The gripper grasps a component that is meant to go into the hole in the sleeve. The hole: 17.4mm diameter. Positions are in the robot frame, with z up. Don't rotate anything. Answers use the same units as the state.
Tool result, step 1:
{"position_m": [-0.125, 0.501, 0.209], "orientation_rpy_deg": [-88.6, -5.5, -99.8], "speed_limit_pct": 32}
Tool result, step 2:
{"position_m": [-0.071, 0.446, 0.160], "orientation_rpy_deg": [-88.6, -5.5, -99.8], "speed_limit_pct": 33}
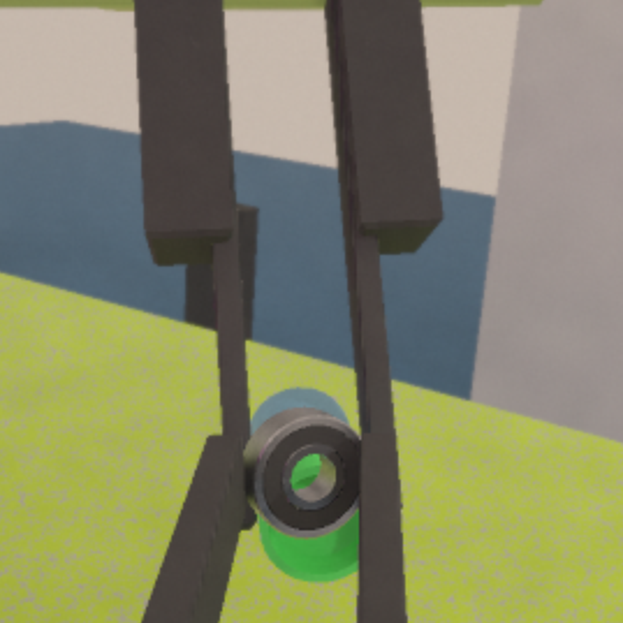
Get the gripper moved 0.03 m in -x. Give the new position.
[-0.101, 0.446, 0.160]
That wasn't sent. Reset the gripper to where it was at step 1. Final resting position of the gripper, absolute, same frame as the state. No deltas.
[-0.125, 0.501, 0.209]
